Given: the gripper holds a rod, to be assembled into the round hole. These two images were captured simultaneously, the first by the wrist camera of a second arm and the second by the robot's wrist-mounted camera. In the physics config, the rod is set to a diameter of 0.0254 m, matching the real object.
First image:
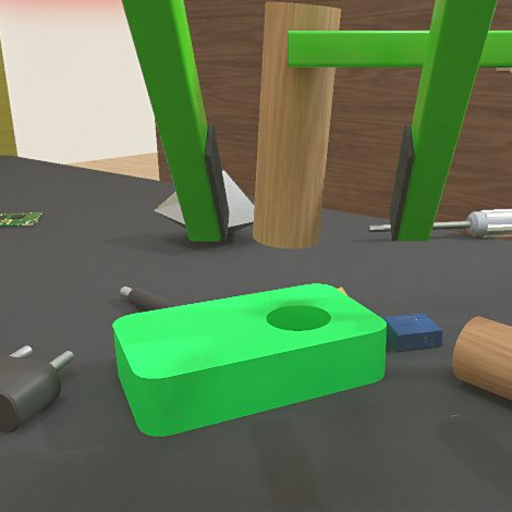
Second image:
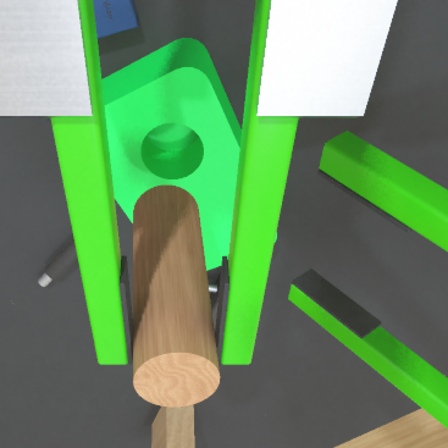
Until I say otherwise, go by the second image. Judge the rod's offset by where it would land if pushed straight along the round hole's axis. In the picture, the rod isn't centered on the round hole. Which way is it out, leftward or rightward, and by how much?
Leftward, 2 mm

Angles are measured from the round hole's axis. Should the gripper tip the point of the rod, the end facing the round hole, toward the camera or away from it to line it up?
Toward the camera

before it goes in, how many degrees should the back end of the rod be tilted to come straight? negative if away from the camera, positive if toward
-5°

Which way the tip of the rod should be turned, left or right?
It should be turned to the right.

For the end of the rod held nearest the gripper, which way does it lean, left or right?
right

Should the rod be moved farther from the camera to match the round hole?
No
